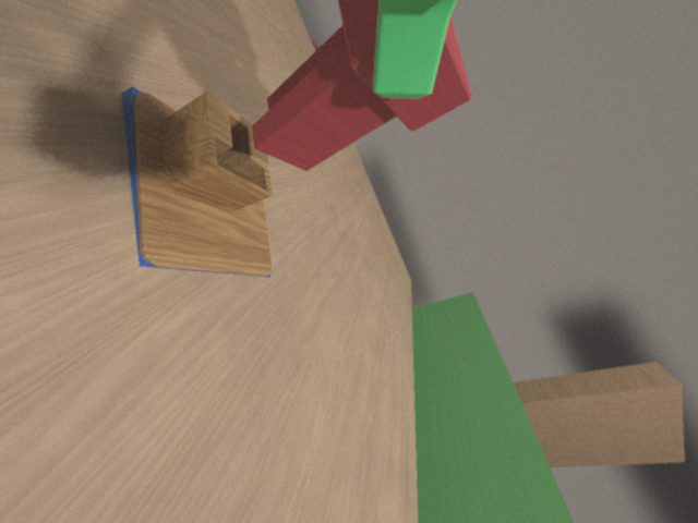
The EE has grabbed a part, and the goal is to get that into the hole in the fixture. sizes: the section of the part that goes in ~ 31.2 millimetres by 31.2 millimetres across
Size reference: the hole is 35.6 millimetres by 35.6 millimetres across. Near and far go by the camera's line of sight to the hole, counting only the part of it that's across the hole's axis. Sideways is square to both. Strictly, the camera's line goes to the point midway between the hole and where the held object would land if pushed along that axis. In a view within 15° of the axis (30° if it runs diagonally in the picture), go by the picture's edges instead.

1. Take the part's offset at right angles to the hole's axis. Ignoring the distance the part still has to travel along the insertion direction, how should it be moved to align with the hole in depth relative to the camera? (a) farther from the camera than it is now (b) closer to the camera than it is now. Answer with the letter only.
a

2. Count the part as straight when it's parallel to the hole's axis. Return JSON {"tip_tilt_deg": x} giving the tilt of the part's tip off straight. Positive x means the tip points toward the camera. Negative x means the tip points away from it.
{"tip_tilt_deg": -10.6}

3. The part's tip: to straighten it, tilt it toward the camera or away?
Toward, by 10.6°.

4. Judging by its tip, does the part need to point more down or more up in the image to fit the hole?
up

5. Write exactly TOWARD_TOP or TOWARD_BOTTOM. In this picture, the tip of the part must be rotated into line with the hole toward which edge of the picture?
TOWARD_TOP
